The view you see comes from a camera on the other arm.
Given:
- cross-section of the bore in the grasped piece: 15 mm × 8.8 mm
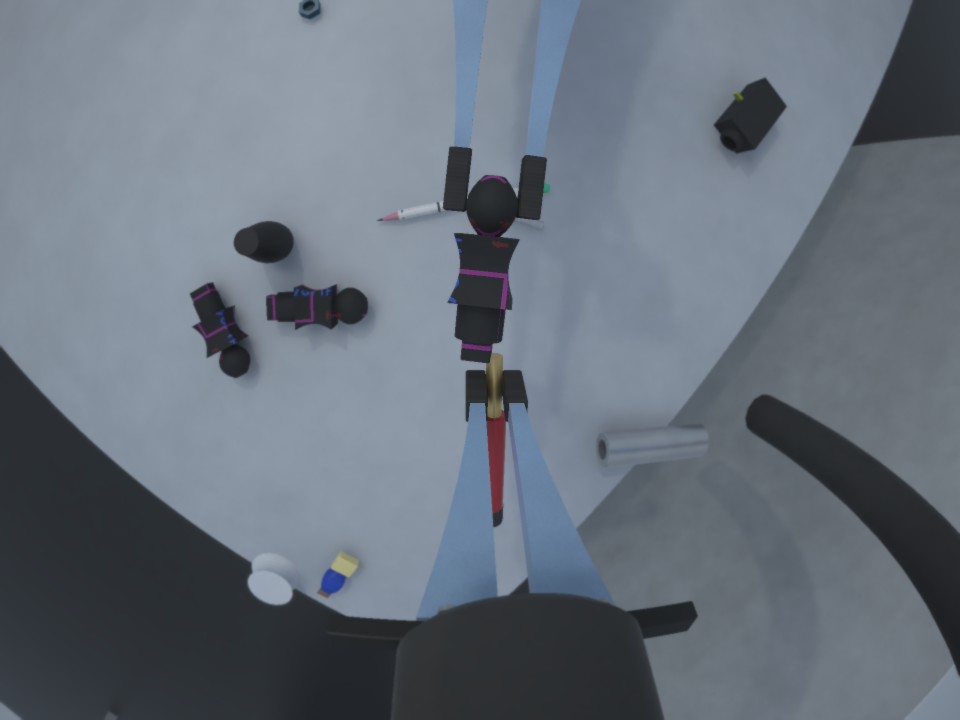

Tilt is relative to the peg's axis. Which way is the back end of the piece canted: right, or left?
It's canted right.

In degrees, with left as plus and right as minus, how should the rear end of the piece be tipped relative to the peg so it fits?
+5.0°

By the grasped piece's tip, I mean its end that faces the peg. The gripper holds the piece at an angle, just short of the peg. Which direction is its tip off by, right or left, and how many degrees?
Left, 5.0 degrees

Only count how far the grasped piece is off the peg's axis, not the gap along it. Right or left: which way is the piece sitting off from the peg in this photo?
left

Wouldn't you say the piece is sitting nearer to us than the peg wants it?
Yes

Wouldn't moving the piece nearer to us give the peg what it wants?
No

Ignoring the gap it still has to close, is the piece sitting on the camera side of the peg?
Yes

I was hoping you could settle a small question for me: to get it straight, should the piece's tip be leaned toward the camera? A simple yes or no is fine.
Yes
